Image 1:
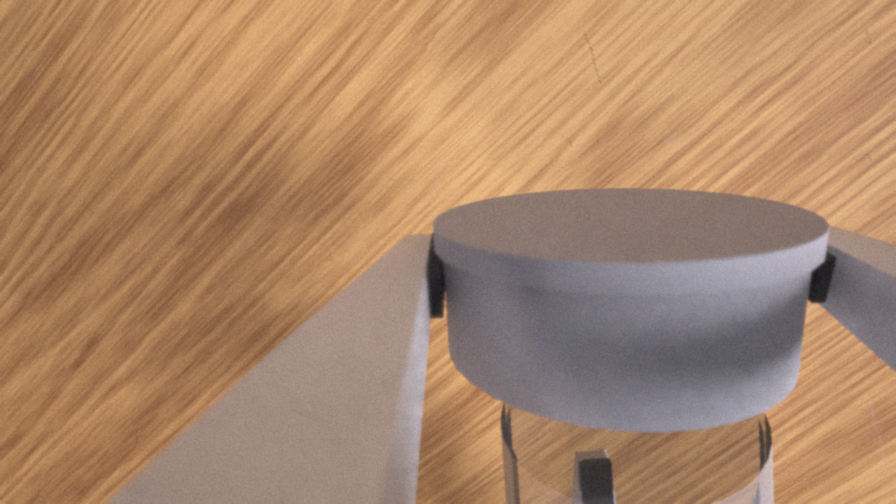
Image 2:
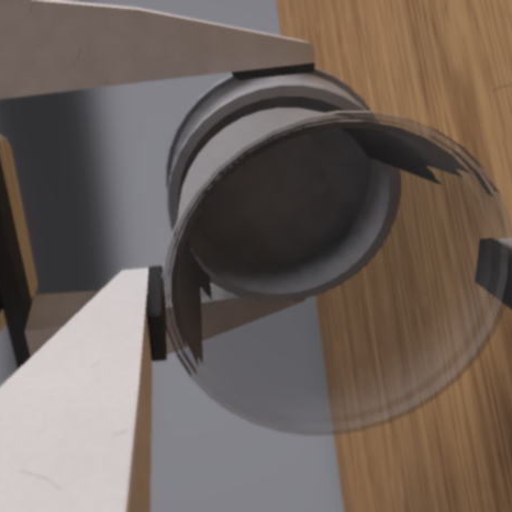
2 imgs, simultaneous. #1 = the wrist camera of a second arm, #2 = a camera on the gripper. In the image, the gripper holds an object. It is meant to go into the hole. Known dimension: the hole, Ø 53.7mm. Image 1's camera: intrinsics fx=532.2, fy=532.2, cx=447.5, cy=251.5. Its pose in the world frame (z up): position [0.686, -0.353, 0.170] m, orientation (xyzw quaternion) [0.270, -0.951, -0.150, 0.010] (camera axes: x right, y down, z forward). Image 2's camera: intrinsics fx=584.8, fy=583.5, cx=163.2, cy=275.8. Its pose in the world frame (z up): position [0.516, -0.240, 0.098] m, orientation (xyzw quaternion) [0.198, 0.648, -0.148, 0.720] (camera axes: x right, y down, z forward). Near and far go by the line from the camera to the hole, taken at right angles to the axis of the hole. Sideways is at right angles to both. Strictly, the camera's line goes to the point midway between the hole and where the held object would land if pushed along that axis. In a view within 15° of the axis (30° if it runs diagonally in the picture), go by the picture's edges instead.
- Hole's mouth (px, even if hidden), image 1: [608, 341]
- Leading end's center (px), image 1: [625, 412]
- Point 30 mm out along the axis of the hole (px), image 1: [604, 479]
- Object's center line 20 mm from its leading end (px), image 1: [629, 495]
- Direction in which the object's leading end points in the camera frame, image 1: [-0.15, -0.93, -0.32]
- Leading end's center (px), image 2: [280, 211]
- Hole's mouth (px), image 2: [281, 202]
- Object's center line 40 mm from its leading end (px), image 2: [324, 274]
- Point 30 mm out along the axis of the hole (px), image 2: [297, 252]
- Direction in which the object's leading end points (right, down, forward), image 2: [0.00, -0.37, 0.93]
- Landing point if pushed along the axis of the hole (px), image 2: [274, 192]
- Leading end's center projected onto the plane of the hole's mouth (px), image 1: [627, 344]
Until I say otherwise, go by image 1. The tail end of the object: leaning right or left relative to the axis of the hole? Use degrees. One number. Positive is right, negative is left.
4
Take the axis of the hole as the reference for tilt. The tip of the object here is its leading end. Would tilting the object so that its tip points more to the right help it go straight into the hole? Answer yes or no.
yes
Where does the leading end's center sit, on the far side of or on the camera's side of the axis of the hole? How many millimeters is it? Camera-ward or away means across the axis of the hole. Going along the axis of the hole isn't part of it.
Camera's side, 1.0 mm
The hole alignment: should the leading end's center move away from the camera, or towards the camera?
Away
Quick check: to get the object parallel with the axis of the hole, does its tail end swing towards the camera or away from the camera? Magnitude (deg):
Towards, 6 deg
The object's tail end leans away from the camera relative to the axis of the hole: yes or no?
Yes
